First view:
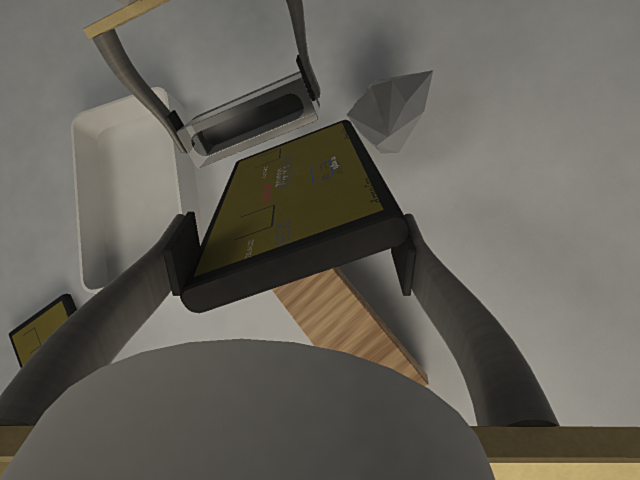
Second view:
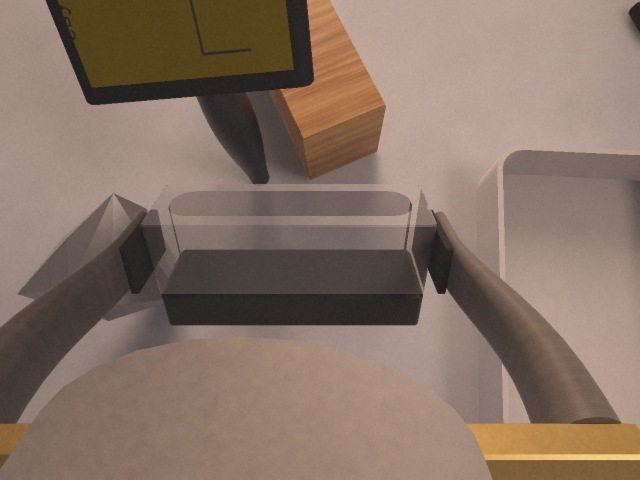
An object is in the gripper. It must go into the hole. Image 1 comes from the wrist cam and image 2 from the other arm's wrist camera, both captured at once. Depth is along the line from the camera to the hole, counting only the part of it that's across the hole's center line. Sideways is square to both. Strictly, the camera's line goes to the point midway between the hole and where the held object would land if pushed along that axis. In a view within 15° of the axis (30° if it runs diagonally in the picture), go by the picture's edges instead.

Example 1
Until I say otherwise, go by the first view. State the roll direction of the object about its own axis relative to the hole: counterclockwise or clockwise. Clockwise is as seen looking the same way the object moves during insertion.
Clockwise
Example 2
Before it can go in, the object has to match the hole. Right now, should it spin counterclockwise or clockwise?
counterclockwise
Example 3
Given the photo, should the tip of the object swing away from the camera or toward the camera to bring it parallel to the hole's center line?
Toward
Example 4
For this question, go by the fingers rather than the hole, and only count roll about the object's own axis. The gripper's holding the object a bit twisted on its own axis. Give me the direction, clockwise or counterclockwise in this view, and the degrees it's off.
Counterclockwise, 20°
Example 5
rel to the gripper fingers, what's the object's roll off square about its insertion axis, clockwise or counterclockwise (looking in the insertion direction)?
counterclockwise
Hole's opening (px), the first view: [246, 126]
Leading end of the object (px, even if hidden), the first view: [293, 148]
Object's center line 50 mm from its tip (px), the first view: [293, 179]
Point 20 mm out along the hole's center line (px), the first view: [239, 135]
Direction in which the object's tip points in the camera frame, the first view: [-0.05, -0.47, 0.88]
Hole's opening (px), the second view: [290, 202]
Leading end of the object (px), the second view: [200, 92]
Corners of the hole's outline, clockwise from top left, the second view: [177, 191], [406, 191], [415, 215], [163, 215]
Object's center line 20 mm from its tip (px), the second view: [180, 15]
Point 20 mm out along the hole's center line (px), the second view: [287, 138]
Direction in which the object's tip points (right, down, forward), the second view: [0.09, 0.81, 0.57]
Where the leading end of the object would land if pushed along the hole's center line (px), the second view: [214, 179]
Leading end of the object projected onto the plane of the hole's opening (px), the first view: [297, 134]
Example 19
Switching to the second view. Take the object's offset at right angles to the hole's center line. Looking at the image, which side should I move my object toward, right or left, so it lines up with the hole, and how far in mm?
Right, 23.0 mm
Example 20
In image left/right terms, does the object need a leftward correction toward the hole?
No
